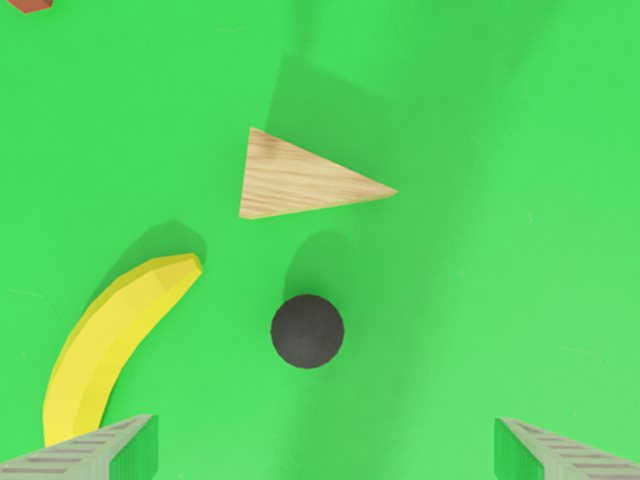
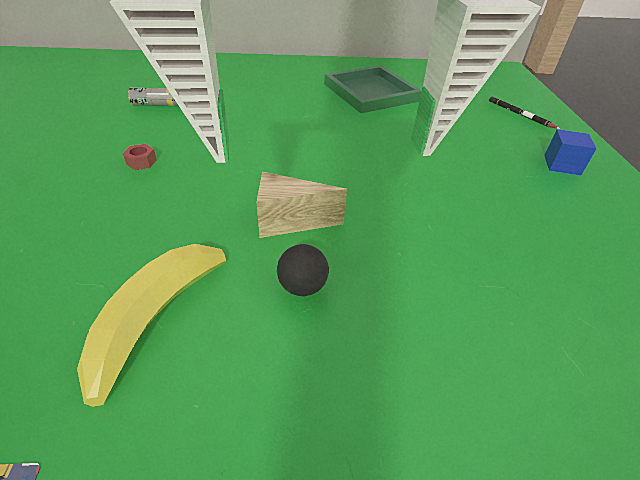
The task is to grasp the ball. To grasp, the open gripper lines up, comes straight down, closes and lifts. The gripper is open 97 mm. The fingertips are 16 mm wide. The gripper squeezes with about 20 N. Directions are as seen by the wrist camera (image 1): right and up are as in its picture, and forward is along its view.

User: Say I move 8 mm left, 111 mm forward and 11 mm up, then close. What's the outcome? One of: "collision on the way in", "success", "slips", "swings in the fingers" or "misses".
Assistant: success
